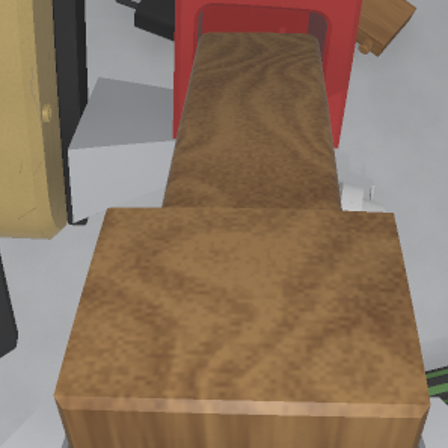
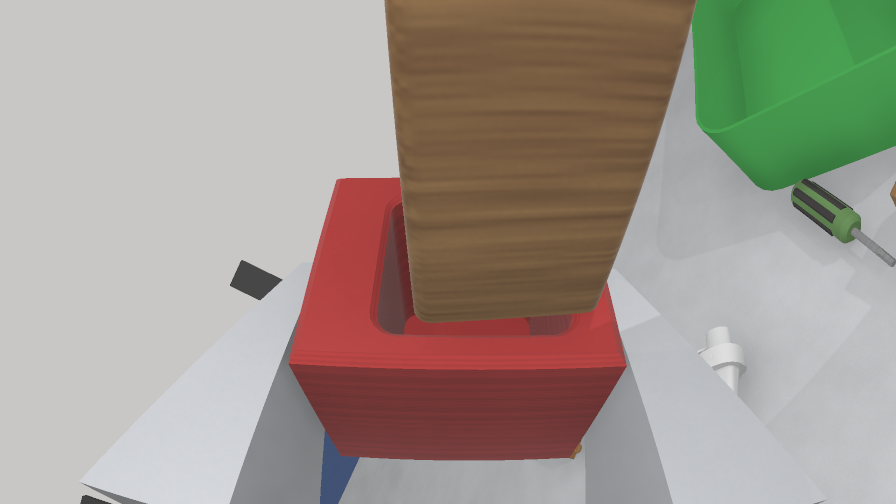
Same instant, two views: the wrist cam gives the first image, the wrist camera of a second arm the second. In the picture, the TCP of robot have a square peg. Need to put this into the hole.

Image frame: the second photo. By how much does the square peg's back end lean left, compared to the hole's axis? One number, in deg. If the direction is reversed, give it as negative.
0

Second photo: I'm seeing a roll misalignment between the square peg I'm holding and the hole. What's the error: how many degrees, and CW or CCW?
4° CCW

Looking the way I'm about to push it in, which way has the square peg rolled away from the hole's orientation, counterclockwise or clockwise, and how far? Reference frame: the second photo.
Counterclockwise, 4°.

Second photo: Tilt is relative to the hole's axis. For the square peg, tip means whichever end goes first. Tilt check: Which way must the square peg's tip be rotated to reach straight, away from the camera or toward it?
The tip must be rotated 2° toward the camera.

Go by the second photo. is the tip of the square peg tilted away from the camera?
yes

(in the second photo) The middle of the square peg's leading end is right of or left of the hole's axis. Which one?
Right

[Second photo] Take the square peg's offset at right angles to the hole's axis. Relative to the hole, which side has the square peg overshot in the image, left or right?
Right

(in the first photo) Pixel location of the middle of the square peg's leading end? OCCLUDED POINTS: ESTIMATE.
[258, 83]

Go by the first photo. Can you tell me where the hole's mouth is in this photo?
[259, 67]

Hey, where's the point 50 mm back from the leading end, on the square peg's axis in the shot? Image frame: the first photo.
[254, 193]

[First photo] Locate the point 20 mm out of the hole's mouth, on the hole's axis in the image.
[261, 103]

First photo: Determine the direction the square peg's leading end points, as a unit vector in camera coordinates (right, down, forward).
[0.05, -0.75, 0.66]

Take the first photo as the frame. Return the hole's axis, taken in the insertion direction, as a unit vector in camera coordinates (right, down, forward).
[0.01, -0.75, 0.66]

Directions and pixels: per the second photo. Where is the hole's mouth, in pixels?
[474, 255]

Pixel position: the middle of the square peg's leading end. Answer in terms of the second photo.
[498, 251]

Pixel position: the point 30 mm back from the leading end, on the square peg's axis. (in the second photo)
[513, 93]

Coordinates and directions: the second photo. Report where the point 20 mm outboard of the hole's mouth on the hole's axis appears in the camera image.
[479, 158]

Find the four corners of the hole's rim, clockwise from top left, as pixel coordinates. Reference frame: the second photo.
[392, 196], [551, 198], [577, 331], [373, 330]

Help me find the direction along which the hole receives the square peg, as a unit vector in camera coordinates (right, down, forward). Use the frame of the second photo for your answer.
[0.00, 0.68, 0.73]

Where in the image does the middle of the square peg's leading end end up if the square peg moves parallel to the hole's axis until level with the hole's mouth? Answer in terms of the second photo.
[497, 255]

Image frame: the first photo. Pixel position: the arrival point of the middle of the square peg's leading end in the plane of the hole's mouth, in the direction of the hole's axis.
[258, 81]
